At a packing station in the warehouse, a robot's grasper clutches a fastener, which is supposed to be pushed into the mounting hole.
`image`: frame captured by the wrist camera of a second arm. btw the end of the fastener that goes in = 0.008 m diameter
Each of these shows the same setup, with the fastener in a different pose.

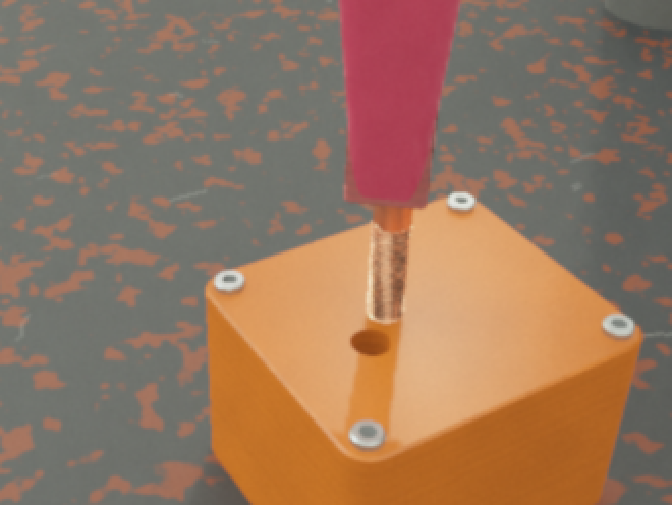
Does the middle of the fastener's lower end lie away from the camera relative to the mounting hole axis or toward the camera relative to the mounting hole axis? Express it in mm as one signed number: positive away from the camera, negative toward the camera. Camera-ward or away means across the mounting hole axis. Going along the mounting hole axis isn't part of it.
9.1
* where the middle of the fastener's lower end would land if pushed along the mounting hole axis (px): (384, 315)

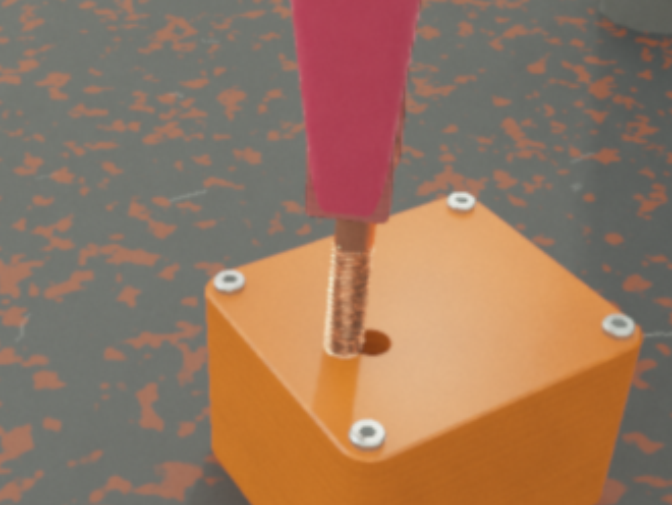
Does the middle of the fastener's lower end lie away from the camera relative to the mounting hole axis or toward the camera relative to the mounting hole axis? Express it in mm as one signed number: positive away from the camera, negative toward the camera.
-2.9
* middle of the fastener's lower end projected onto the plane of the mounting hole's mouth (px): (342, 349)

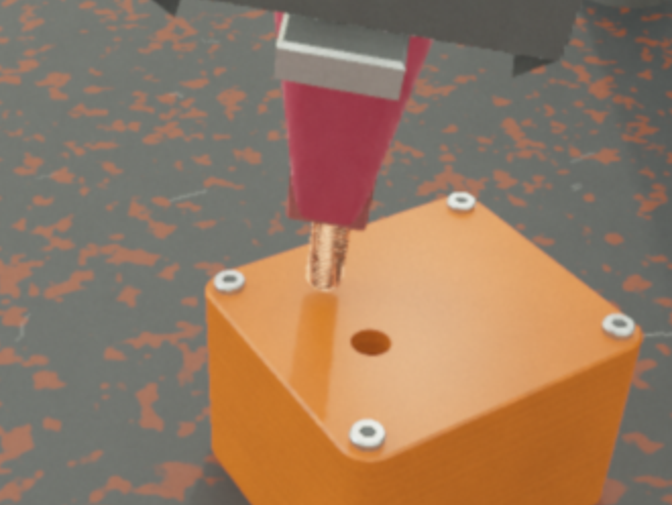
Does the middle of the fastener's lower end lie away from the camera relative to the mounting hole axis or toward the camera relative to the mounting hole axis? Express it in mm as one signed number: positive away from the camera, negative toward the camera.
17.2
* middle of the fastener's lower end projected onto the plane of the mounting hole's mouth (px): (323, 288)

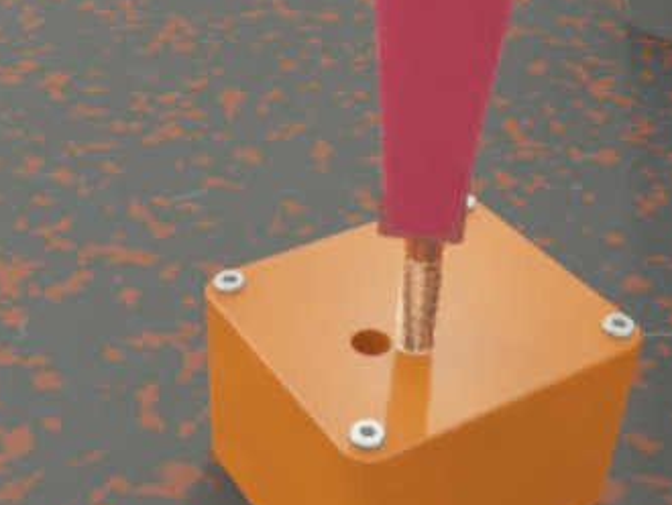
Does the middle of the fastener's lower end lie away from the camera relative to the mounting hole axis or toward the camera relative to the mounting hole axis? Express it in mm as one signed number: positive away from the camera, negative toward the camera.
-1.0
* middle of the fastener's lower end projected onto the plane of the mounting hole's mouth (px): (414, 349)

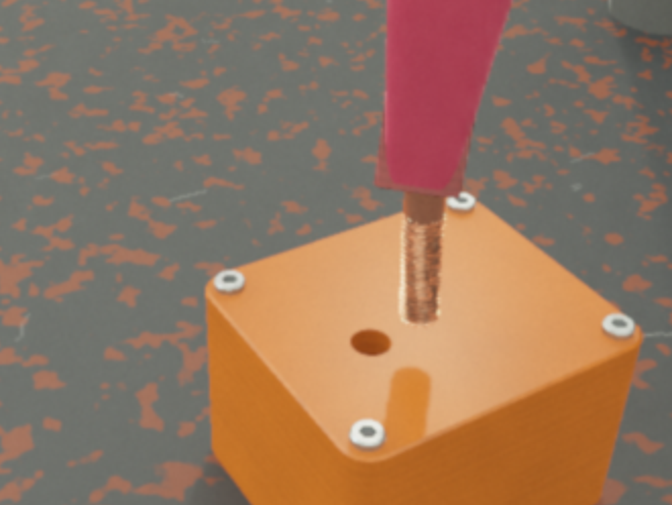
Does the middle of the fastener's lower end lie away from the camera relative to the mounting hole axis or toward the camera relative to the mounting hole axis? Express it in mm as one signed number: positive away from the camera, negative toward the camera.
-0.3
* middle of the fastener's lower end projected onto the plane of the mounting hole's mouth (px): (415, 347)

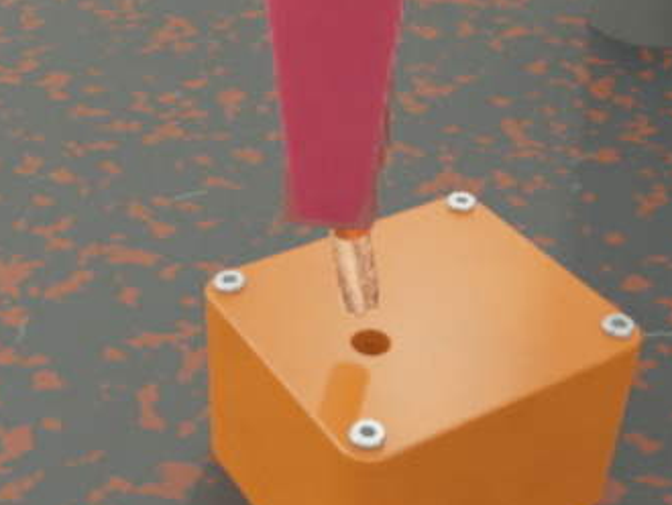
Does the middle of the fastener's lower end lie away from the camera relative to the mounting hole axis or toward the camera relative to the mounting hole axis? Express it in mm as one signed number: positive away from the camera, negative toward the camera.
1.6
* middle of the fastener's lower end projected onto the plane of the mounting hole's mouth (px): (357, 336)

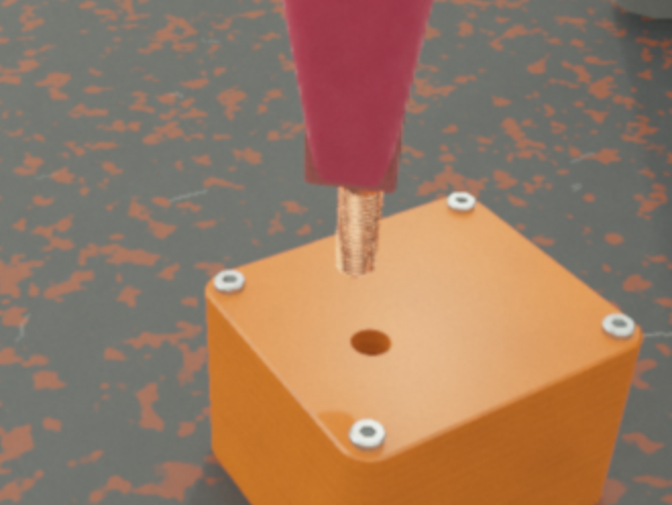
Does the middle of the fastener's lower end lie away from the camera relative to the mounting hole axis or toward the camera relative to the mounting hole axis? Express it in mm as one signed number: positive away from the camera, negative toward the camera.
0.0
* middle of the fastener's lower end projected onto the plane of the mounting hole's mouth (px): (351, 341)

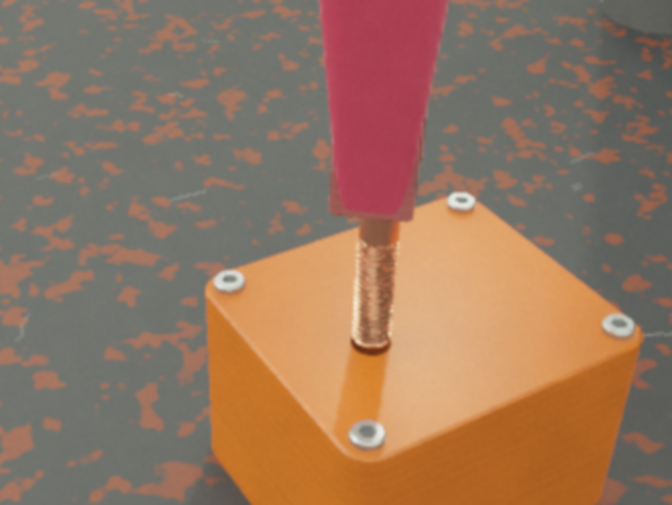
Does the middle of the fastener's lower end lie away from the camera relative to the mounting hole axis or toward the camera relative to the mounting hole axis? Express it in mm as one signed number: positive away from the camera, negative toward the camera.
0.0
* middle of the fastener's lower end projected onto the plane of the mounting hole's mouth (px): (370, 342)
